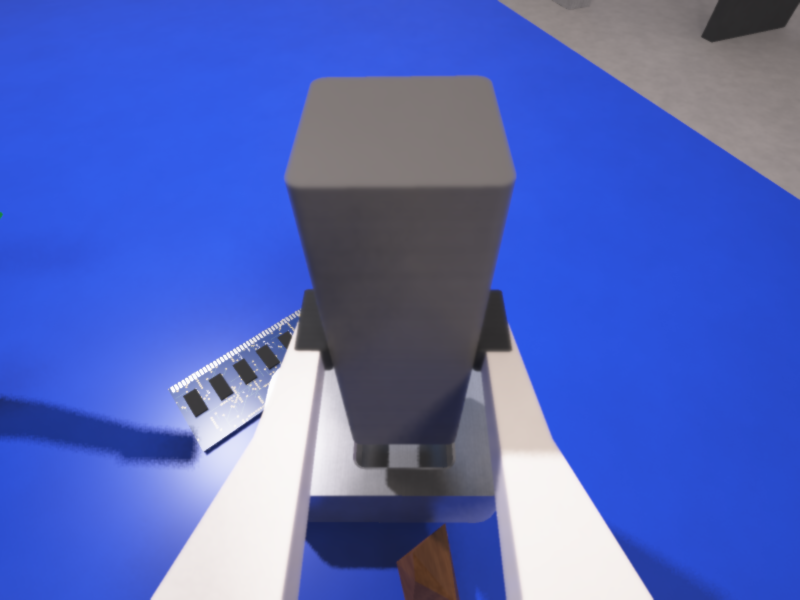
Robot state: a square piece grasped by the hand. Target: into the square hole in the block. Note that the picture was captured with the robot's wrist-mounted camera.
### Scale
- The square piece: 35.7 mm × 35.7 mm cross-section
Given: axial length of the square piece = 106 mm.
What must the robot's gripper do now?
It's lined up and straight, so push it straight in.
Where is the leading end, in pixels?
(404, 396)
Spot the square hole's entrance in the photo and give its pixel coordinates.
(404, 419)
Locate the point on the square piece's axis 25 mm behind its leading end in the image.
(403, 360)
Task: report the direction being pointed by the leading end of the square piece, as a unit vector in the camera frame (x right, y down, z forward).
[0.01, 0.62, 0.78]
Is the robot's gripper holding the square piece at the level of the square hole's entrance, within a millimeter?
No
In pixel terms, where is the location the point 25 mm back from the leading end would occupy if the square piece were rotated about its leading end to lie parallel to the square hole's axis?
(404, 360)
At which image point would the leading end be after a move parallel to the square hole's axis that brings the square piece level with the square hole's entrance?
(404, 420)
